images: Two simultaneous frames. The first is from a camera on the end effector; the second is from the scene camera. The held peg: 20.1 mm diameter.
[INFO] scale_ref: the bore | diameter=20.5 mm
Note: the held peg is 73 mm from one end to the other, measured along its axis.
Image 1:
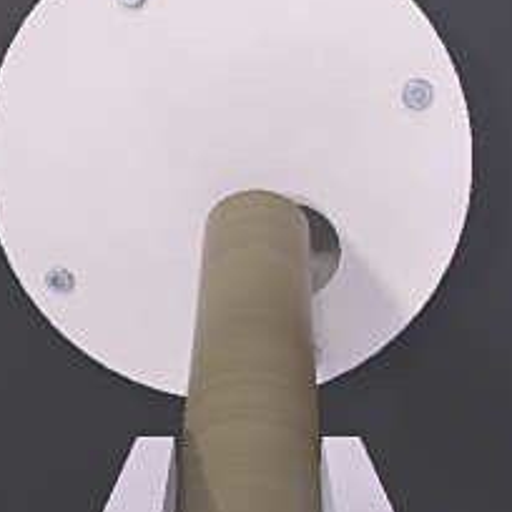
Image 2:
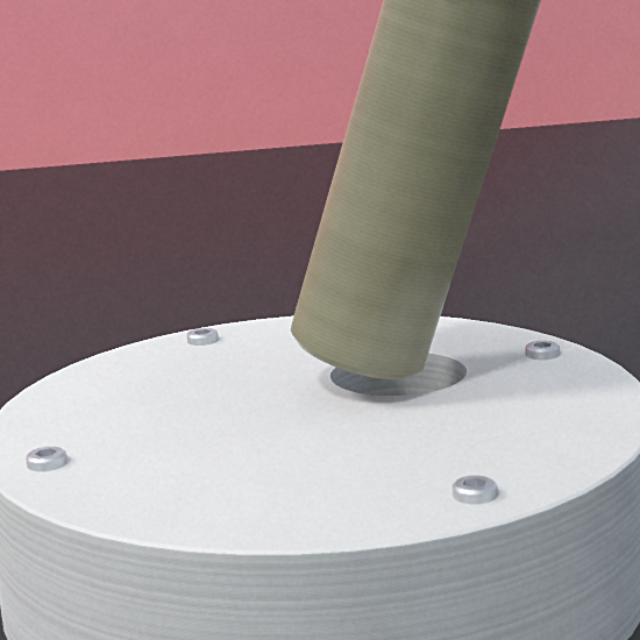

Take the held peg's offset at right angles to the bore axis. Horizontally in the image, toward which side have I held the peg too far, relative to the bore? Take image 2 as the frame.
The left.
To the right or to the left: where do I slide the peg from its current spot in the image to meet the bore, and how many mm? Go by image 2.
To the right, 6 mm
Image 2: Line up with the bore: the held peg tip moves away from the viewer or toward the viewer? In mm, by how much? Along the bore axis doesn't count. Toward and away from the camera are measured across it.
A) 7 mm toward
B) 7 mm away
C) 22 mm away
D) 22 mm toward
B
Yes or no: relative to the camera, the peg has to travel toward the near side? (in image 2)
No
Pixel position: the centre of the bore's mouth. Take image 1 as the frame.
(289, 253)
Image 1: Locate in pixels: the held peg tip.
(256, 231)
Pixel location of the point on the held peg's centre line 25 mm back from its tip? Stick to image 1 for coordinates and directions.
(254, 320)
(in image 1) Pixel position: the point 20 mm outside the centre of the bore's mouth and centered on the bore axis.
(294, 291)
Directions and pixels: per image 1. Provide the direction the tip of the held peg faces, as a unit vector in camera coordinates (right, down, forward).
[0.02, -0.72, 0.69]
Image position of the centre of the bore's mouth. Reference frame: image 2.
(398, 372)
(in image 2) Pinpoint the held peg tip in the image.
(355, 353)
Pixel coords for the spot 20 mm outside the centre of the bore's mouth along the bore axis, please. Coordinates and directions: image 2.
(393, 242)
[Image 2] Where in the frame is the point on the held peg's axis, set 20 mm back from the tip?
(394, 222)
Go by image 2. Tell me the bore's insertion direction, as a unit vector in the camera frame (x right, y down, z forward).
[0.06, 0.95, 0.29]
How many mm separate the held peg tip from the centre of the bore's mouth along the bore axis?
6 mm
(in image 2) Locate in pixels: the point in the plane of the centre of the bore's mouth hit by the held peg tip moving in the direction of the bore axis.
(357, 389)
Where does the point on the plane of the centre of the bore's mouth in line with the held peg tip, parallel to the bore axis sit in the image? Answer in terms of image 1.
(256, 222)
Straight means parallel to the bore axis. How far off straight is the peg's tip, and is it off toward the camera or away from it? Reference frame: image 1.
18°, toward the camera
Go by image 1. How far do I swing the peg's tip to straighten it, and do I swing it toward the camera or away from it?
18°, away from the camera
